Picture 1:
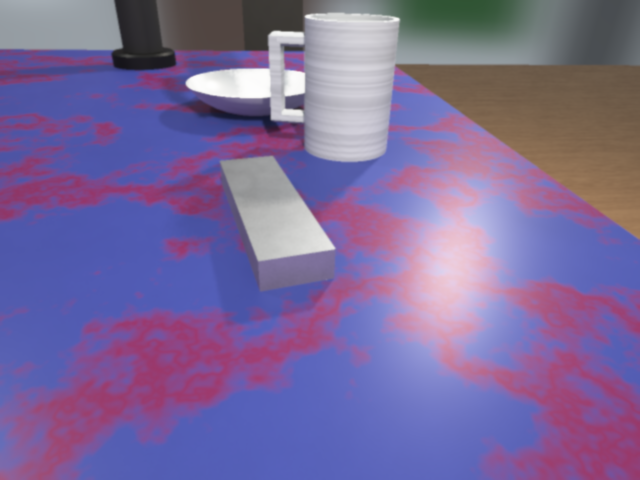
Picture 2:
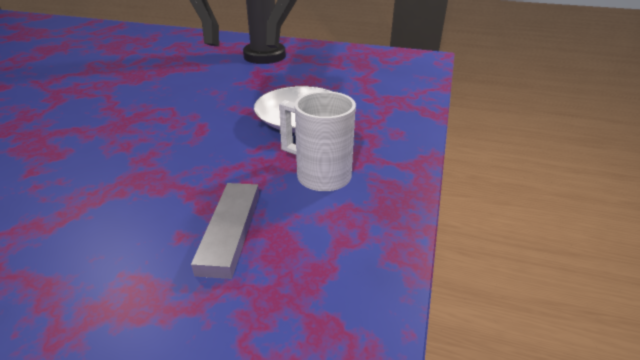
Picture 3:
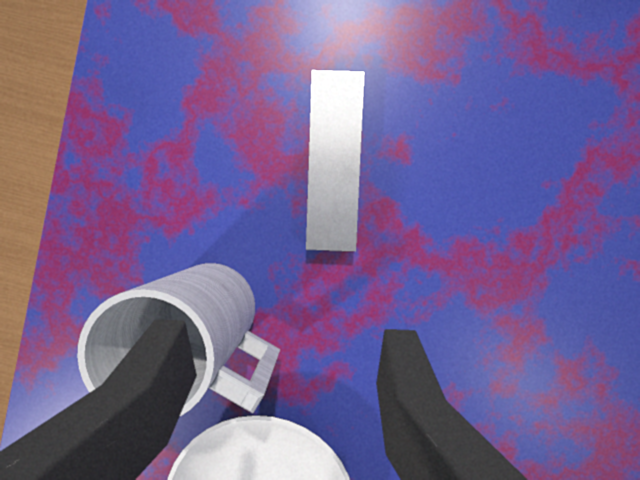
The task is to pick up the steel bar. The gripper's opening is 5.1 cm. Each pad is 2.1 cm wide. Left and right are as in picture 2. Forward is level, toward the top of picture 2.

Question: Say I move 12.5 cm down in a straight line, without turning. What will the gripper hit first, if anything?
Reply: The mug
